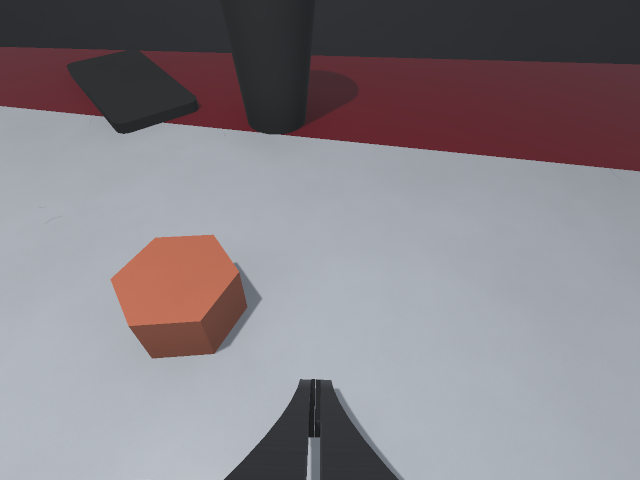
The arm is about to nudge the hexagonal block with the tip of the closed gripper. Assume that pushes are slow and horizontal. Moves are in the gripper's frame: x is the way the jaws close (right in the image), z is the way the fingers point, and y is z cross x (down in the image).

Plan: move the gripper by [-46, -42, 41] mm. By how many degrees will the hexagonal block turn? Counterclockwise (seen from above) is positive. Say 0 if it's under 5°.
27

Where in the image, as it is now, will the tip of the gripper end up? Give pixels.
[226, 263]

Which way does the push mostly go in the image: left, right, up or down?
up

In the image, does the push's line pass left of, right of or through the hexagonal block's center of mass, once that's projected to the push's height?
Right of it

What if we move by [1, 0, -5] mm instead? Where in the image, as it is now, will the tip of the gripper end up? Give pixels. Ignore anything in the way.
[319, 391]

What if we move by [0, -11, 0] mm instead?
[316, 356]
